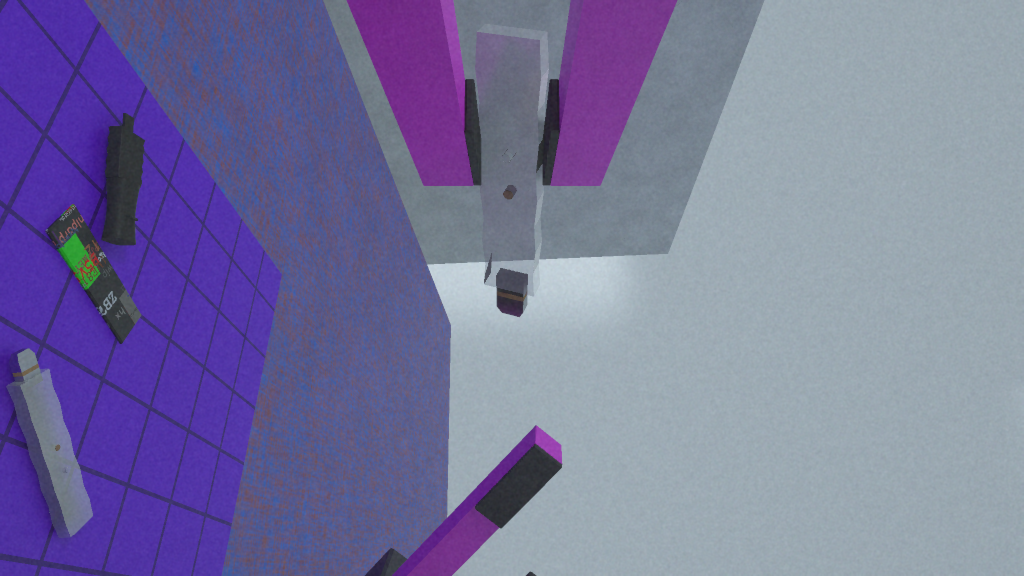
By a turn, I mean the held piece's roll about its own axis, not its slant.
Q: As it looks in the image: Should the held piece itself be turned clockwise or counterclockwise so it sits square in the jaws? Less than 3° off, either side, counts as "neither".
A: counterclockwise
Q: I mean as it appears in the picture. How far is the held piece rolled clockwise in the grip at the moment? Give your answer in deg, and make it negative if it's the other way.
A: 20
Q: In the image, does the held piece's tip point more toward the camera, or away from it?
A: away
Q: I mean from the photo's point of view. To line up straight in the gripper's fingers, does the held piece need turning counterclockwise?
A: yes
